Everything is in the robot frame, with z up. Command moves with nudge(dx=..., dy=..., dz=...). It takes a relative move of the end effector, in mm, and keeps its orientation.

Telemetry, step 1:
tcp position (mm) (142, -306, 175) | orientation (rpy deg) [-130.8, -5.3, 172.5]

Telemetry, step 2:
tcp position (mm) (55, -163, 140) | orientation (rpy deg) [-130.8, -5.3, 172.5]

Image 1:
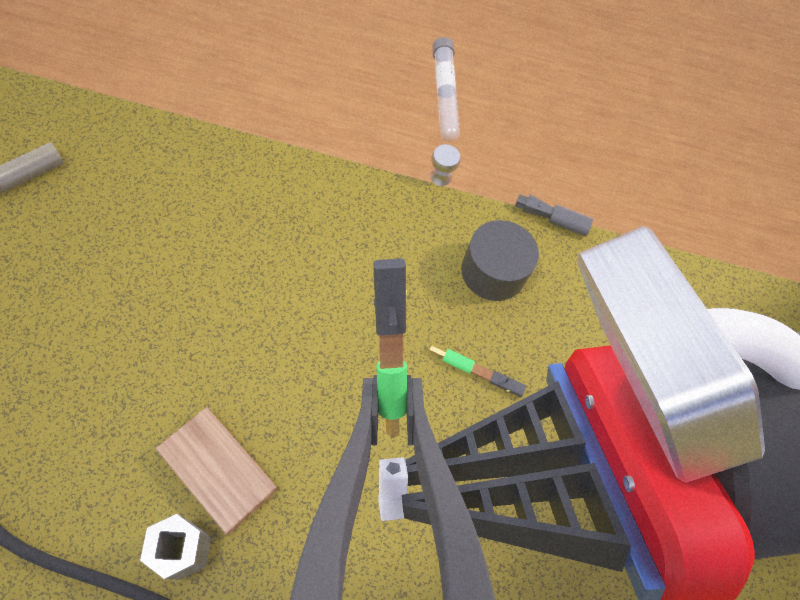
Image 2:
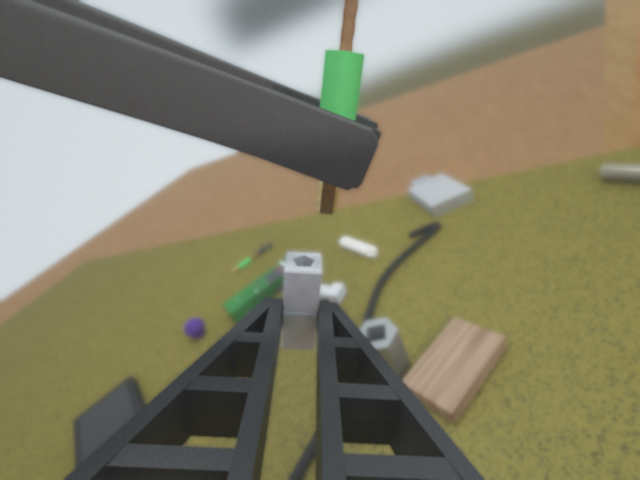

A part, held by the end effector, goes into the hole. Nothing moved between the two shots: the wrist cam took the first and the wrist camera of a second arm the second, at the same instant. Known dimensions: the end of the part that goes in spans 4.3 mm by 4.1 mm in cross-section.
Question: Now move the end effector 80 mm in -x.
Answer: nudge(dx=-80, dy=0, dz=0)

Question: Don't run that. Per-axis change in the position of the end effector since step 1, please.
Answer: (-87, 143, -35)

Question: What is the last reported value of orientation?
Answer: [-130.8, -5.3, 172.5]
